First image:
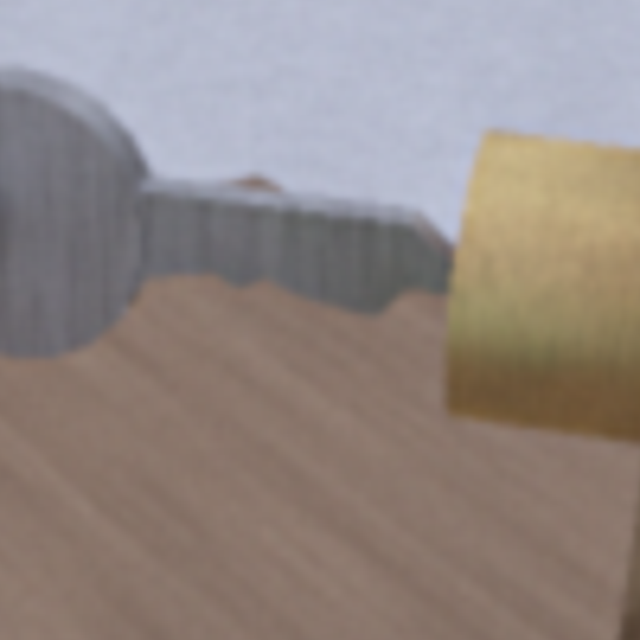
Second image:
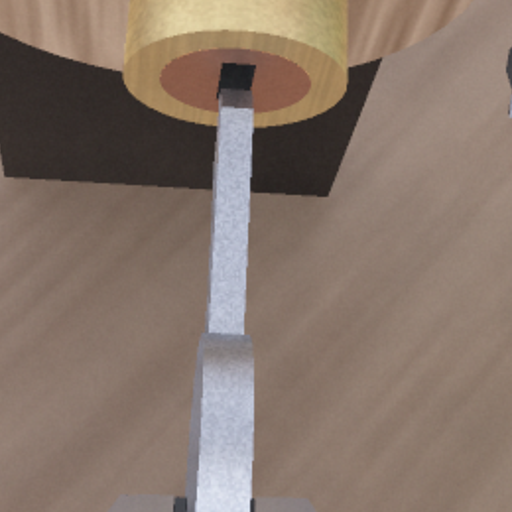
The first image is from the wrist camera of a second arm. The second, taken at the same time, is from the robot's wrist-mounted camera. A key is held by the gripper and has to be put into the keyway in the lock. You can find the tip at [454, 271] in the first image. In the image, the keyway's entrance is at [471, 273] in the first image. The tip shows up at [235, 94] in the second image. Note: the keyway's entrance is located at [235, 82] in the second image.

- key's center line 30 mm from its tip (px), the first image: [47, 219]
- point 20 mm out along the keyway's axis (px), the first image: [194, 237]
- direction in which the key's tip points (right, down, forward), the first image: [0.97, 0.14, -0.21]
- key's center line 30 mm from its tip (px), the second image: [217, 439]
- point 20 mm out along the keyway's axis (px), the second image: [224, 300]
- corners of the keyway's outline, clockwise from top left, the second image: [222, 61], [256, 64], [248, 101], [215, 99]
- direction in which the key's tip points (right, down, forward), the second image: [0.00, -0.88, 0.48]
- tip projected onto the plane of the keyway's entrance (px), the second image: [236, 82]
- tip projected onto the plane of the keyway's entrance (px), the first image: [471, 274]
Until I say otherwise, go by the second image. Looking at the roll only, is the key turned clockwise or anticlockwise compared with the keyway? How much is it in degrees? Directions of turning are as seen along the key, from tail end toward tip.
0°
